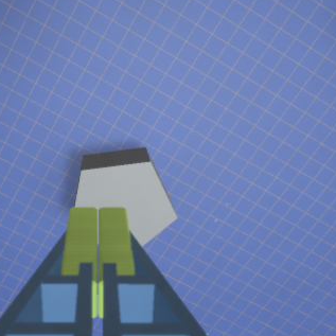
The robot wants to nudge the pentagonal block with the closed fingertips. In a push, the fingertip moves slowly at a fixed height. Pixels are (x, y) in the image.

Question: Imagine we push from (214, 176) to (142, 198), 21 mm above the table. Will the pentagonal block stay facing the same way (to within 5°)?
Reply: Yes.
